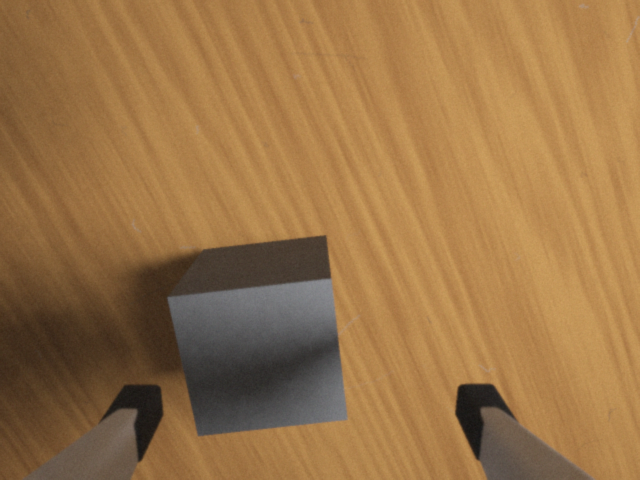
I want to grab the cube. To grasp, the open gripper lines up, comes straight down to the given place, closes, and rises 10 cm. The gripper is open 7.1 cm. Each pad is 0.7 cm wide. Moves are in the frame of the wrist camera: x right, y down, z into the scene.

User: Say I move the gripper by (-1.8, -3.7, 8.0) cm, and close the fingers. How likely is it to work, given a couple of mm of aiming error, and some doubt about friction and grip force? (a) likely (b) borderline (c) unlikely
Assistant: b

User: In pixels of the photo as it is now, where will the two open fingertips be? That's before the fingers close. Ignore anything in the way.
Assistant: (184, 245) and (357, 245)
